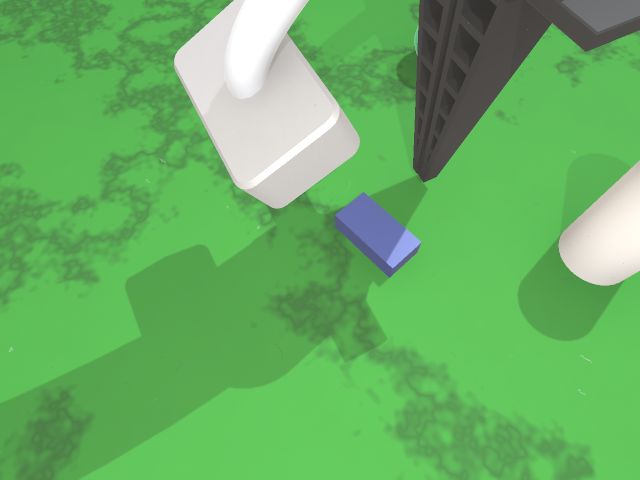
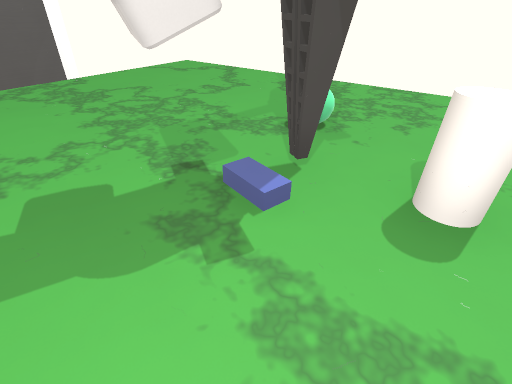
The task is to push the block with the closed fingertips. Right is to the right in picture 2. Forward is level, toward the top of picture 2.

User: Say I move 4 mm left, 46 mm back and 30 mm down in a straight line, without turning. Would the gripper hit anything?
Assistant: Yes.
